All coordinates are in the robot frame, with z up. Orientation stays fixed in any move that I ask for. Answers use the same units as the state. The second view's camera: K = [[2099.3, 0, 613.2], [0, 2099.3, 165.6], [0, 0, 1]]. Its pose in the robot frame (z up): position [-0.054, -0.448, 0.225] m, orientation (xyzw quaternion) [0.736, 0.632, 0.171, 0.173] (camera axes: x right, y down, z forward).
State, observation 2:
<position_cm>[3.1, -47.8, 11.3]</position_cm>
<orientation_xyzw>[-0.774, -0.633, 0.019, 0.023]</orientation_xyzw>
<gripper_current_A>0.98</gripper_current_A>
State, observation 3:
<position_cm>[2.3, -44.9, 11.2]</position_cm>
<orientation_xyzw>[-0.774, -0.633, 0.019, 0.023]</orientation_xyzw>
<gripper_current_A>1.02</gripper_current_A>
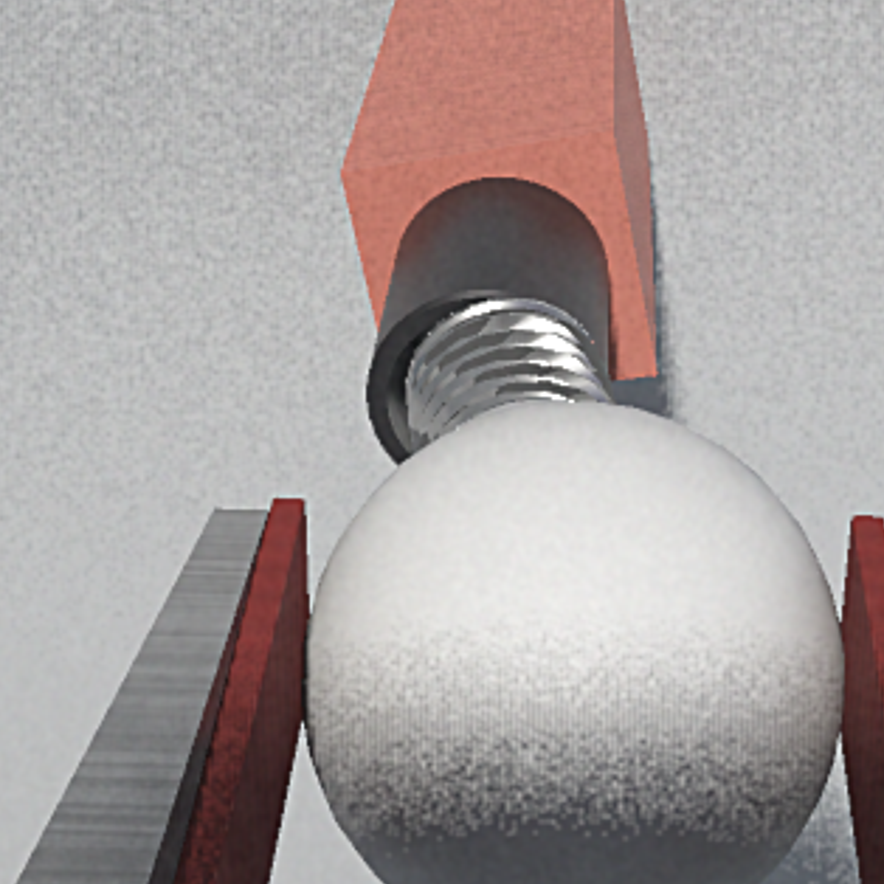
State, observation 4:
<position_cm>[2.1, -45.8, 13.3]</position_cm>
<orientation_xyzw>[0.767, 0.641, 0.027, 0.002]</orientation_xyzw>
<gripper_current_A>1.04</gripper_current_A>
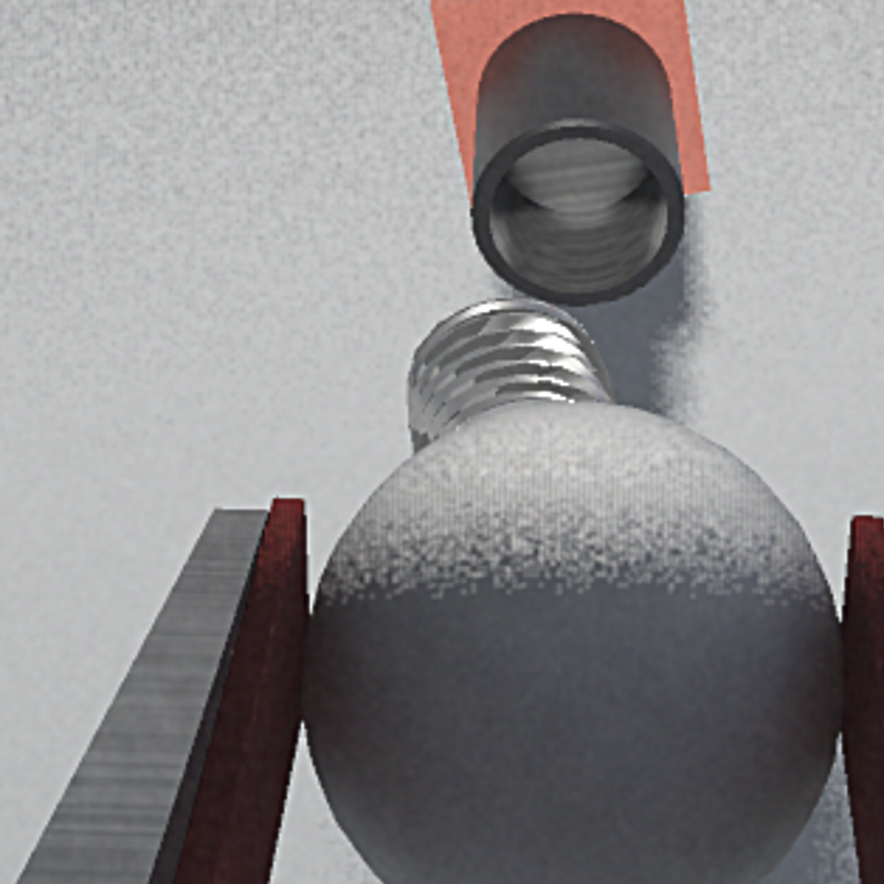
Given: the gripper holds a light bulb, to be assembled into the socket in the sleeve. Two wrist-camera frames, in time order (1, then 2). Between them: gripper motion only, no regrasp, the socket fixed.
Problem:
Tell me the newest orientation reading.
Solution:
[0.767, 0.641, 0.027, 0.002]
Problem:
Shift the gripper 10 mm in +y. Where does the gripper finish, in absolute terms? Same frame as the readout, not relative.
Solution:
[2.1, -44.8, 13.3]
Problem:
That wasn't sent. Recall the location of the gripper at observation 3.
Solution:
[2.3, -44.9, 11.2]
